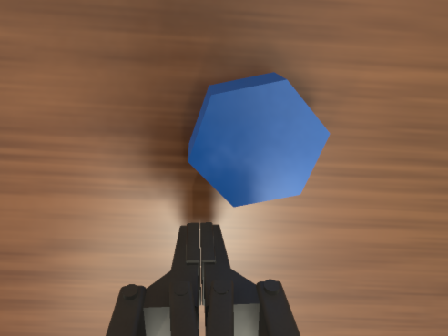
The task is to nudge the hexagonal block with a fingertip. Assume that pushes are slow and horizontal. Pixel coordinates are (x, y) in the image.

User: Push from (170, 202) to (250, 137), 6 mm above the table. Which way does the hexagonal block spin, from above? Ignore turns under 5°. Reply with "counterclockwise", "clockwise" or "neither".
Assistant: neither
